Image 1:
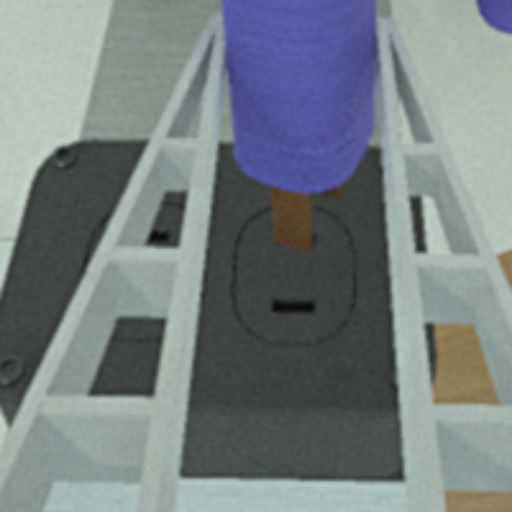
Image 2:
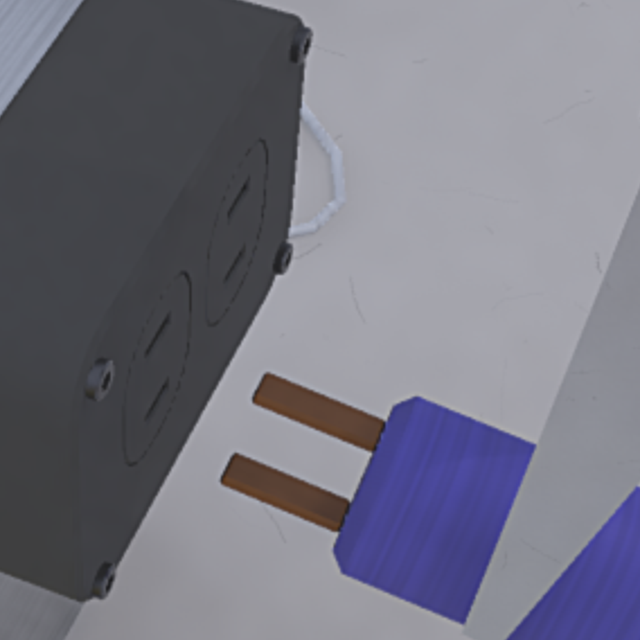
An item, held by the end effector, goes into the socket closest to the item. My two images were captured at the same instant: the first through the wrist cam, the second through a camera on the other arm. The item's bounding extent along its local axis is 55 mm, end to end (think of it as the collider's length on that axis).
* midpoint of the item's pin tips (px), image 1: (309, 218)
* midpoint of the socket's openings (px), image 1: (294, 270)
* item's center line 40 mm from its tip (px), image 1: (301, 27)
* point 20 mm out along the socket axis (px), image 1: (295, 206)
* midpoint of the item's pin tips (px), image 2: (241, 427)
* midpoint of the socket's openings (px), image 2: (157, 370)
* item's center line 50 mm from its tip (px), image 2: (616, 583)
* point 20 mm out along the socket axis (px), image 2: (304, 420)
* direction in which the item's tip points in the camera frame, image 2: [-0.91, -0.39, 0.12]
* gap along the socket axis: 12.6 mm
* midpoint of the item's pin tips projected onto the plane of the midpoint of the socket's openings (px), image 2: (150, 396)
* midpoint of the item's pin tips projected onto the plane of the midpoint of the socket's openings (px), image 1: (307, 257)

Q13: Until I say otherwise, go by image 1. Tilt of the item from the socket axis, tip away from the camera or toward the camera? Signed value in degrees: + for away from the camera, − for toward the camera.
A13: -10

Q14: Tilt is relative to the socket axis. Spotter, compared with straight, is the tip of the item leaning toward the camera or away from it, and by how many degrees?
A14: Toward the camera, 10°

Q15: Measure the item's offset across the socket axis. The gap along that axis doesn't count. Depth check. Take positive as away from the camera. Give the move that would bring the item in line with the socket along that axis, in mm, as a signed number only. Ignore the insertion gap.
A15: -2.6

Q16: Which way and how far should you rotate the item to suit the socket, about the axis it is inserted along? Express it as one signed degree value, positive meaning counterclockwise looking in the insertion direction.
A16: +22°

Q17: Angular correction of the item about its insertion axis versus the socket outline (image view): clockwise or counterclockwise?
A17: counterclockwise

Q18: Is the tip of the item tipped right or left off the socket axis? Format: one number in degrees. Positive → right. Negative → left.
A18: 3

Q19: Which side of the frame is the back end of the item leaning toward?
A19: Left

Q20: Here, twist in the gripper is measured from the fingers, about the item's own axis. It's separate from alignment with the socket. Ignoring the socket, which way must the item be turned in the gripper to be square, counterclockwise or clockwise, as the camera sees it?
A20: It must be turned counterclockwise in the gripper.

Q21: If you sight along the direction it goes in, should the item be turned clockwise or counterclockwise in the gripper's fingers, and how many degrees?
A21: Counterclockwise, 23 degrees
